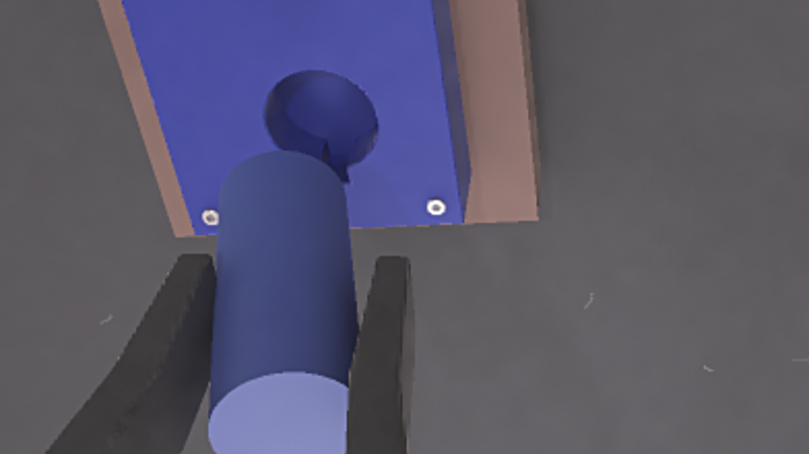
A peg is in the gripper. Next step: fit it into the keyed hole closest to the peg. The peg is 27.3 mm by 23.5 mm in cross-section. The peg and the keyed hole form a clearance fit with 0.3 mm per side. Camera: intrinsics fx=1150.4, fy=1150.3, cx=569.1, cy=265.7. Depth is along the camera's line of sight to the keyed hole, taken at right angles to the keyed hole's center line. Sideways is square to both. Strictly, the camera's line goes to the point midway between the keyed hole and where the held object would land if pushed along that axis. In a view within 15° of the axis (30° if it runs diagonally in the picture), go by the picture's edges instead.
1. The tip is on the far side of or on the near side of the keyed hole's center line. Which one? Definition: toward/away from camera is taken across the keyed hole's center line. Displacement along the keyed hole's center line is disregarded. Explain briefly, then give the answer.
Tip at [283, 202], keyed hole at [321, 121]
Gap along the axis ≈ 33.4 mm
Pushed straight in, it lands at [316, 115]
Its miss has a component of 3.8 px to the near side
Scale that way ≈ 3.99 px/mm
Offset = 3.8 / 3.99 = 1.0 mm
=> Near side
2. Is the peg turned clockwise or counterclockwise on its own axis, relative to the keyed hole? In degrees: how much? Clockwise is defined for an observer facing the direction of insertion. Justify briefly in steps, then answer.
Across its tip, its midline runs from [220, 209] to [345, 196]
Matched to the keyed hole, that would run from [221, 213] to [344, 192]
So it's rolled about 4° clockwise
=> 4 deg clockwise
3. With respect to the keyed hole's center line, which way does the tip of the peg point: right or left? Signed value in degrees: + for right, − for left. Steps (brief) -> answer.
Tip at [283, 202]
50 mm back along its center line: [288, 388]
If it were straight, that would be at [215, 381]
The difference has a component of 70.8 px right
At about 6.58 px/mm, that's 70.8 / 6.58 = 10.8 mm
Its tail end leans asin(10.8 / 50) = 12° that way, so its tip points left
=> -12
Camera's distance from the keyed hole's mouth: 25.3 cm
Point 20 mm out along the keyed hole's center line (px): [302, 171]
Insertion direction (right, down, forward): [0.01, -0.60, 0.80]
